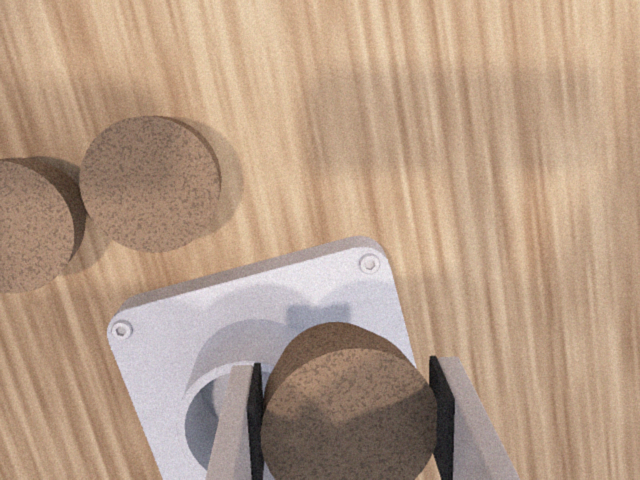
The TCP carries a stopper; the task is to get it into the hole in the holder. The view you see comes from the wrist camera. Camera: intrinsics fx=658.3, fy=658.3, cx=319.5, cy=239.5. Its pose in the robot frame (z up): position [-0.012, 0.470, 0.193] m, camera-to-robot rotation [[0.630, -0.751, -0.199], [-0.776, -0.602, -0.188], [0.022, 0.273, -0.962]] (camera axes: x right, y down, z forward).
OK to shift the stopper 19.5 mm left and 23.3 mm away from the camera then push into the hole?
Not yet. Swing the stopper's tail end 6 degrees left, pivoting on its leading end. Then make that move, and slide it straight in.
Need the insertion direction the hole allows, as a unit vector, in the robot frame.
[0.00, 0.00, -1.00]
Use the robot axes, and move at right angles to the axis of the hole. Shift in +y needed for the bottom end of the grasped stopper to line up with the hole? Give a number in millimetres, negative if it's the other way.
2.0
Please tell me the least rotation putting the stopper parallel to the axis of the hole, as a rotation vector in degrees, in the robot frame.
[-5, -4, 0]
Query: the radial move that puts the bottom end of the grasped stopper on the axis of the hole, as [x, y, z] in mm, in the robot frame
[-30.3, 2.0, 0.0]
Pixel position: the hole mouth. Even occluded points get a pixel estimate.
x=250, y=429
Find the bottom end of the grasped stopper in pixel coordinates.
x=332, y=374
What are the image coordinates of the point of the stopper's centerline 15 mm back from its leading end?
x=343, y=407
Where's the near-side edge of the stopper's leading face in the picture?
x=336, y=321
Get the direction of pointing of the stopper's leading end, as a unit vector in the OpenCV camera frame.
[-0.13, -0.26, 0.96]
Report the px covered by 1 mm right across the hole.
3.9
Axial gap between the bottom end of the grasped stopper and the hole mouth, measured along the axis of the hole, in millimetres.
13.2 mm
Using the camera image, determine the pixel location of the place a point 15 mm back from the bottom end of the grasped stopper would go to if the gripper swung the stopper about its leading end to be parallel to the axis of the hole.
x=335, y=408
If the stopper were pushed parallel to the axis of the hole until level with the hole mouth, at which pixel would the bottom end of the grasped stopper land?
x=330, y=350
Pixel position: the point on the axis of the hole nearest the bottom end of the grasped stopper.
x=246, y=459
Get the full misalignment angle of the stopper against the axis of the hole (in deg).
6 degrees
